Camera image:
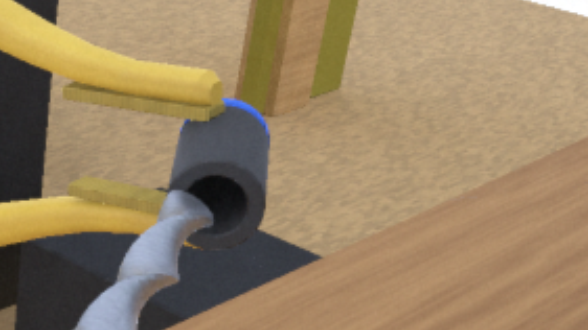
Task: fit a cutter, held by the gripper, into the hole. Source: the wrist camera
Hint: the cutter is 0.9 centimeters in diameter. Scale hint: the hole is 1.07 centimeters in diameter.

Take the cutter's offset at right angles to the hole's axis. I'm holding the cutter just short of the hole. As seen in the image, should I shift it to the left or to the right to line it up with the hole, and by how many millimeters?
To the right, 4 mm
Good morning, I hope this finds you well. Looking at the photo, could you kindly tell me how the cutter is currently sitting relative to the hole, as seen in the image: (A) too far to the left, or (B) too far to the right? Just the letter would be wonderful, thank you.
A
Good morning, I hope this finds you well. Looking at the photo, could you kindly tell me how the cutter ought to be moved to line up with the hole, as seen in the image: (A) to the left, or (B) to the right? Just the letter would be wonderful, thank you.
B
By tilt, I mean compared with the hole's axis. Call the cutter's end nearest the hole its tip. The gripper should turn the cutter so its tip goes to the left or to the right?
So the tip goes to the left.
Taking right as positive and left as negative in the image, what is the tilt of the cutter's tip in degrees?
10°
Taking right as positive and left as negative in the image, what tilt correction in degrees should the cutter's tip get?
-10°
